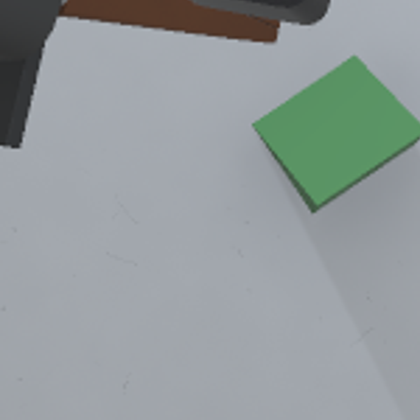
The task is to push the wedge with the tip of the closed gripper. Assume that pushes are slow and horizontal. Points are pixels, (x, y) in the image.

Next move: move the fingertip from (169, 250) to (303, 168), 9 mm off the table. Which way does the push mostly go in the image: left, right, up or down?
right

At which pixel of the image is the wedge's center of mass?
(344, 143)

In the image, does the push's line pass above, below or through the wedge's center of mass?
Through it

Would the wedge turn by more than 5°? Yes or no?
No
